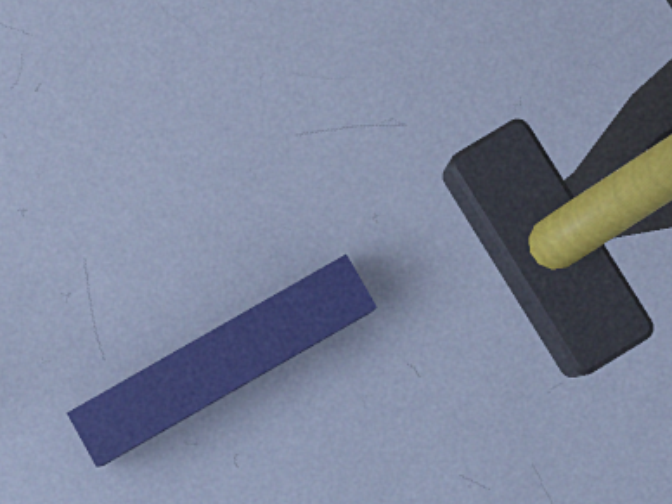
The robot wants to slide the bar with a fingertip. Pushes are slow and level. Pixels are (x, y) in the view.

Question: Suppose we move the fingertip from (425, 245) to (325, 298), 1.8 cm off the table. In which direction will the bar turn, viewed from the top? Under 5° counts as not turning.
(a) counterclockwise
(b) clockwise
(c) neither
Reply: c
